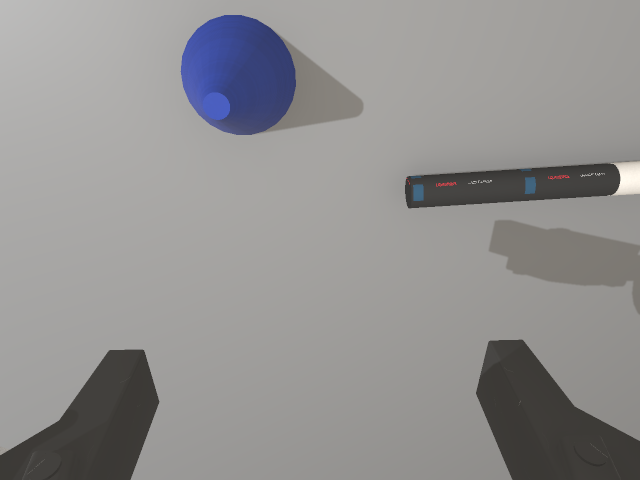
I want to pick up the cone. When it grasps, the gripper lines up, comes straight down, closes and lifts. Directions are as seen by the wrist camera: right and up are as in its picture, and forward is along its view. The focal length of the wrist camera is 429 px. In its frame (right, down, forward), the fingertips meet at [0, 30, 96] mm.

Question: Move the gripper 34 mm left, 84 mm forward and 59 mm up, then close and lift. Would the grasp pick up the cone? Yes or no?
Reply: No
